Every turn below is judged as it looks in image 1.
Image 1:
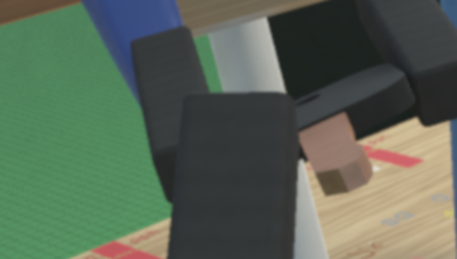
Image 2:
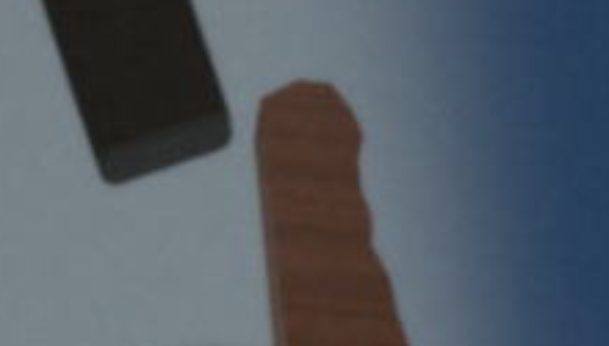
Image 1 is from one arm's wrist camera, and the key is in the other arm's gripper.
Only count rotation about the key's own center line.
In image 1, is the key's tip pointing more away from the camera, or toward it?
toward

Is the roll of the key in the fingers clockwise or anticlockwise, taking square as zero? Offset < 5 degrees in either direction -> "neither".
anticlockwise

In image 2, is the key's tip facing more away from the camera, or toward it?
away
